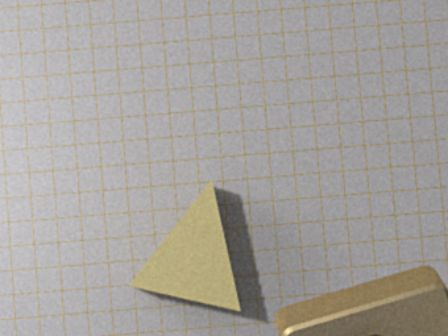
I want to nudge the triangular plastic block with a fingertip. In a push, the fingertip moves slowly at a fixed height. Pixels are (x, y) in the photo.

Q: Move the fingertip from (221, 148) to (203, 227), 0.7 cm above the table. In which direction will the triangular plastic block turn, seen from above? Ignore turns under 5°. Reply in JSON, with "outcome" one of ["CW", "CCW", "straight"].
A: {"outcome": "straight"}
